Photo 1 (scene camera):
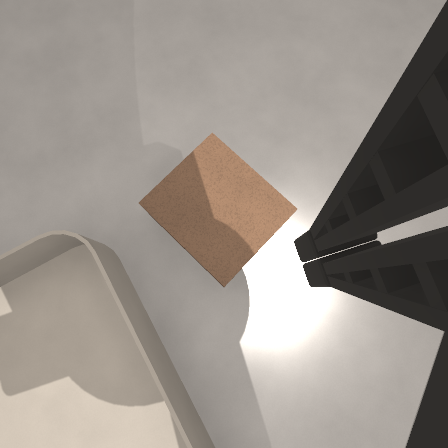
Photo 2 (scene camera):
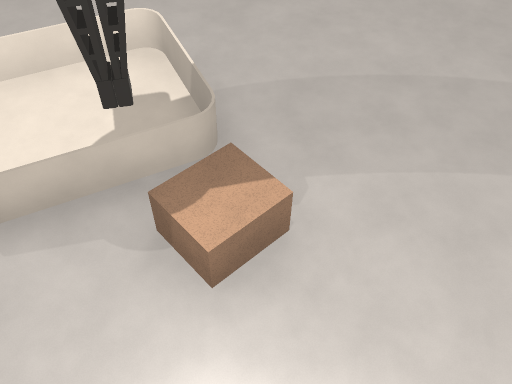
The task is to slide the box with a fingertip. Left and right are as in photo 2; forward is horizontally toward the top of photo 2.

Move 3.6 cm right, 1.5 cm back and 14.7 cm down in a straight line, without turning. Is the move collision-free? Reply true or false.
false
